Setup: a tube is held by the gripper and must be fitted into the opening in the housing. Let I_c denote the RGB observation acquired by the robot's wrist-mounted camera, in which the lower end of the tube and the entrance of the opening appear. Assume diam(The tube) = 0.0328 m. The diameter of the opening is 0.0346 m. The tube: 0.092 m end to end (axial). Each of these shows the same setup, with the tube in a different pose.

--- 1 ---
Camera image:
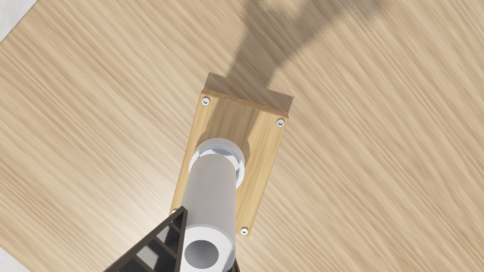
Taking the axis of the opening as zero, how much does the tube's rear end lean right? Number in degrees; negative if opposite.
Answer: +2
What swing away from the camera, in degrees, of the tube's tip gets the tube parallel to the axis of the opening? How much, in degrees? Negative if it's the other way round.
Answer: +1
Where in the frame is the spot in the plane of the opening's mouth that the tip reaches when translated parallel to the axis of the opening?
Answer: (215, 166)

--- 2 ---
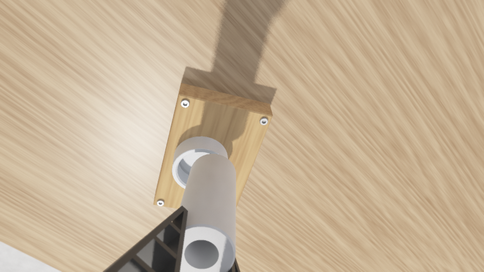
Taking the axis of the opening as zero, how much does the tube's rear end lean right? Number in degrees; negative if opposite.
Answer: -4
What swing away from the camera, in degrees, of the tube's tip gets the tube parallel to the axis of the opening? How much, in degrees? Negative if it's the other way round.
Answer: -15
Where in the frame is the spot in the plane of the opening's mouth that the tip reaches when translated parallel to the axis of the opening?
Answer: (213, 163)

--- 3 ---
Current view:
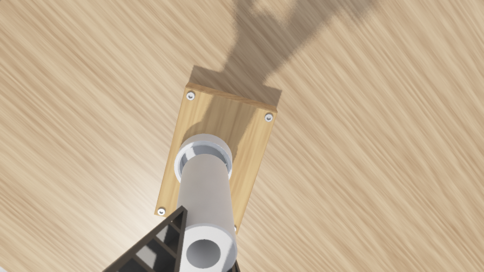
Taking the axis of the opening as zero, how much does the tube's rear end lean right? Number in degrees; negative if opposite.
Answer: +4
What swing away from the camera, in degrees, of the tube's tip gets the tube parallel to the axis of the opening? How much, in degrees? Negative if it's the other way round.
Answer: -1
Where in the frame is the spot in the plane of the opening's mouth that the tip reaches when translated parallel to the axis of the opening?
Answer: (205, 171)

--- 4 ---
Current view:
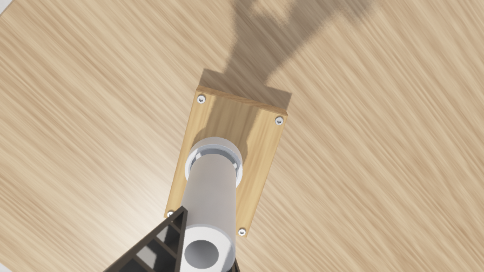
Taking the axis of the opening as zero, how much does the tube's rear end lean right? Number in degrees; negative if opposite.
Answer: 0
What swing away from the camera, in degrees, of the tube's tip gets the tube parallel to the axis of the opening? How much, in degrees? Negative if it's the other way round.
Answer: 0
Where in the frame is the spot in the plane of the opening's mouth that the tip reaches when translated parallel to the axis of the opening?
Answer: (213, 171)

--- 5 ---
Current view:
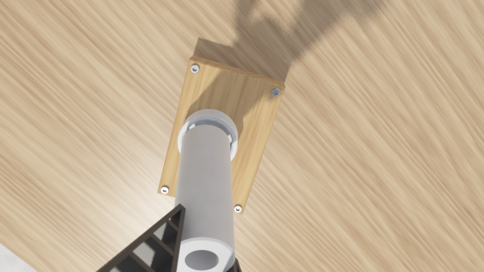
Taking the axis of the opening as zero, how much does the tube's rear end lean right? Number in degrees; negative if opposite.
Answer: +8
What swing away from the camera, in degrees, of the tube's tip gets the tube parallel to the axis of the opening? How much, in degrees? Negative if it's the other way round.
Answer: +15
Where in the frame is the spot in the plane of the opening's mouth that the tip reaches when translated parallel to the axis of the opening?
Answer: (206, 140)

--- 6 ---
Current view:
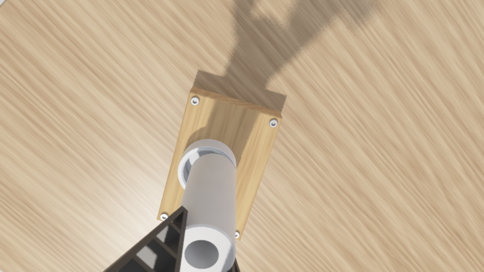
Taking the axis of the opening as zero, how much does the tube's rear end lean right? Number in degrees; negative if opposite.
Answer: 0
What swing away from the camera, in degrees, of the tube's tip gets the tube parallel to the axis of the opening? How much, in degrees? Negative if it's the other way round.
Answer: 0
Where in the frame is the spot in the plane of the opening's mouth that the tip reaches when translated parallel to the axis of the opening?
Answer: (213, 172)
